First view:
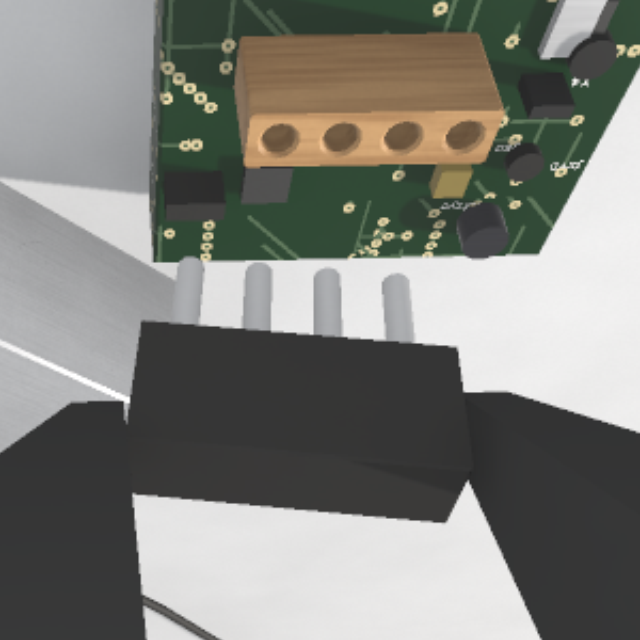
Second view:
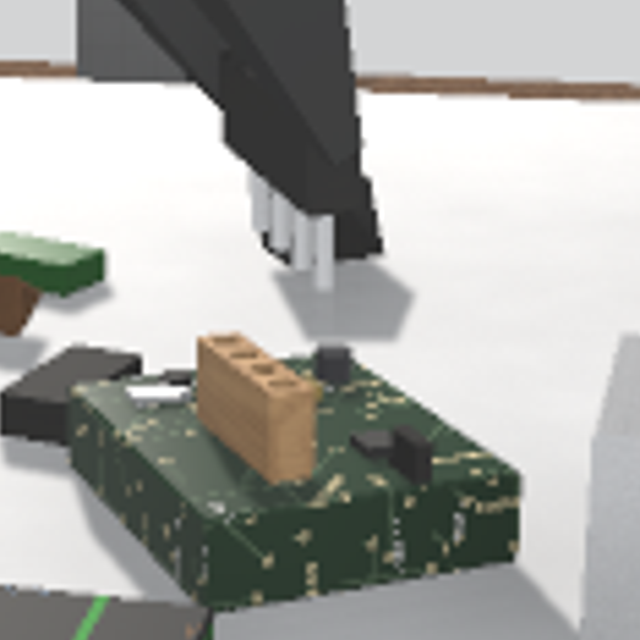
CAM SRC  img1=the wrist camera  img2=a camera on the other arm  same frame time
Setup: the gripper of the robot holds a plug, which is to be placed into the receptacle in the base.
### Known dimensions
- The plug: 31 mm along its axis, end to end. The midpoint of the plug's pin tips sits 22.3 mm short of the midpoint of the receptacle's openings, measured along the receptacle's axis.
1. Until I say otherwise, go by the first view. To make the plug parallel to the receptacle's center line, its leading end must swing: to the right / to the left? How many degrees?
left, 5 deg
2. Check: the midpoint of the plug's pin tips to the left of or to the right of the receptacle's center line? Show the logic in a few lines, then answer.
Leading end at (292, 275), receptacle at (371, 139)
Gap along the axis ≈ 22.3 mm
Pushed straight in, it lands at (272, 145)
Its miss has a component of 98.6 px to the left
Scale that way ≈ 8.08 px/mm
Offset = 98.6 / 8.08 = 12.2 mm
So: left
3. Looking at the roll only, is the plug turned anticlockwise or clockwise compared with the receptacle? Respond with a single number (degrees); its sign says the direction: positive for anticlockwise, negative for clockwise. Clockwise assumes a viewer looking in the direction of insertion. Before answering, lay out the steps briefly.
Across its leading end, its midline runs from (179, 266) to (407, 285)
Matched to the receptacle, that would run from (179, 266) to (407, 285)
So it's rolled about 0°
So: 0
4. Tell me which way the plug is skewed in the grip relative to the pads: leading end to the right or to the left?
right
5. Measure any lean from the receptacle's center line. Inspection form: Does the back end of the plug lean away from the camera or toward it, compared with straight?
The back end leans 10° toward the camera.
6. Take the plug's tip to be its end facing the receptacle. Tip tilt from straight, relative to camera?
10° away from the camera.
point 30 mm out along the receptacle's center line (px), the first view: (412, 320)
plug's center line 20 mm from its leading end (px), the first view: (291, 400)
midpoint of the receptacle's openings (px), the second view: (254, 361)
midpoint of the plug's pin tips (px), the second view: (291, 255)
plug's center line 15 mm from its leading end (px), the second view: (288, 171)
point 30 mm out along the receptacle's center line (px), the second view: (256, 192)
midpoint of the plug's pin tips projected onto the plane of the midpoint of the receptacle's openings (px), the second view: (288, 385)
